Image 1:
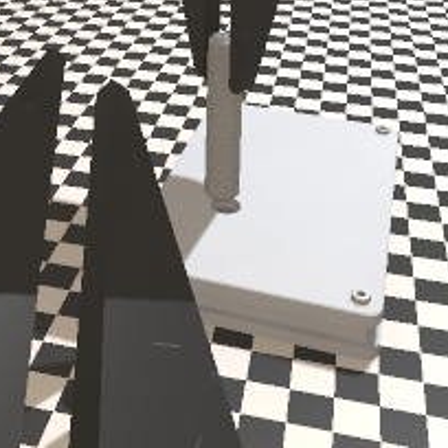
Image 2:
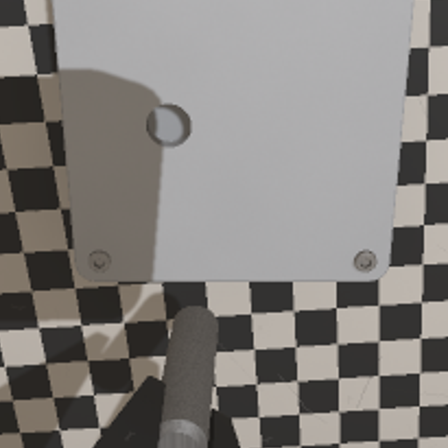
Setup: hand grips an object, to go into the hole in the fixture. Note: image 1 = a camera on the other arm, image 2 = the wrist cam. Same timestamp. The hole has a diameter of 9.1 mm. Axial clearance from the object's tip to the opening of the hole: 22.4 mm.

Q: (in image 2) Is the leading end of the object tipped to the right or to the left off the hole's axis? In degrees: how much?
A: 2° right
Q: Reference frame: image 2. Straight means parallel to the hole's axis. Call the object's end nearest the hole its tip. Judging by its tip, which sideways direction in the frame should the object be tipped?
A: Left
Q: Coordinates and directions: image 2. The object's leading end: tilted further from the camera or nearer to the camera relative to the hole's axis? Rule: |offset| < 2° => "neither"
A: Further
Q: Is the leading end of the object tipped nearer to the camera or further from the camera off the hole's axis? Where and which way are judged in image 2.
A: Further
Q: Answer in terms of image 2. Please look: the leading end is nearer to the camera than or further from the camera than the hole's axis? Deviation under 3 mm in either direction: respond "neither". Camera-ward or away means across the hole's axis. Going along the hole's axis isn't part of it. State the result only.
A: Further
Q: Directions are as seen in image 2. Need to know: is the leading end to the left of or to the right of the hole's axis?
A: Right
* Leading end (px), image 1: [221, 196]
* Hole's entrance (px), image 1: [225, 205]
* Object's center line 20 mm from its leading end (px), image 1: [223, 120]
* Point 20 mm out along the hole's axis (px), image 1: [228, 143]
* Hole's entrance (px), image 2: [168, 125]
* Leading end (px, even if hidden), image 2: [196, 323]
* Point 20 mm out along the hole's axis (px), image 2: [162, 161]
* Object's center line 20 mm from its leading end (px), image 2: [188, 375]
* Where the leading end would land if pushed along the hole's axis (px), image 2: [199, 269]
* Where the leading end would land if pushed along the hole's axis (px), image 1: [218, 273]
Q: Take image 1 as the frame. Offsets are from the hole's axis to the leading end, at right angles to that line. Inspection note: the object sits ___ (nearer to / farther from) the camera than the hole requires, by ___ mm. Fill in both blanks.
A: Nearer to, 33 mm
